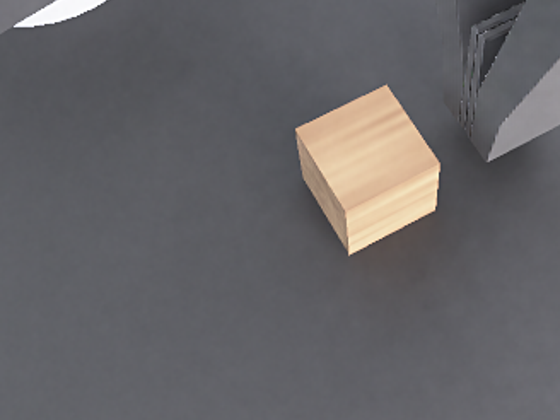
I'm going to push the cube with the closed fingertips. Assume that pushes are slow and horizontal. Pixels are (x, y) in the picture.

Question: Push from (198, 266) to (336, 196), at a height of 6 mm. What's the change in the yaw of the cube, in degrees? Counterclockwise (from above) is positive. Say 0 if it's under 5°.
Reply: 0
